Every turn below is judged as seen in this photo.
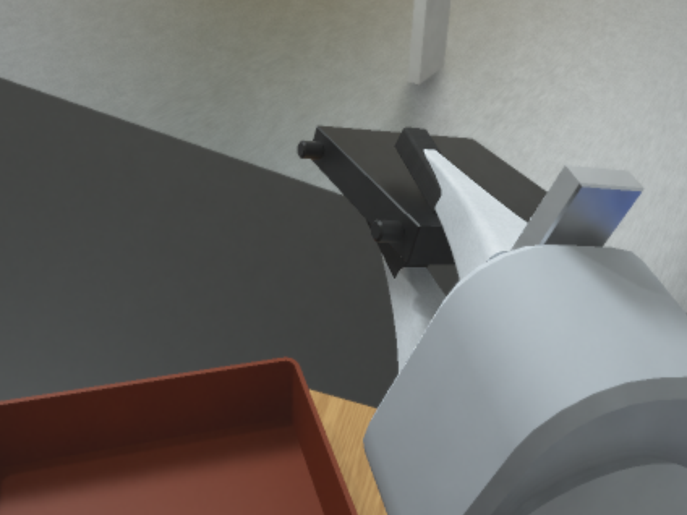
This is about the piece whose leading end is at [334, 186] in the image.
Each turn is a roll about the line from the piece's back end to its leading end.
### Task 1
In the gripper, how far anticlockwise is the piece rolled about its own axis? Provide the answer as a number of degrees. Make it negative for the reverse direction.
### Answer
15
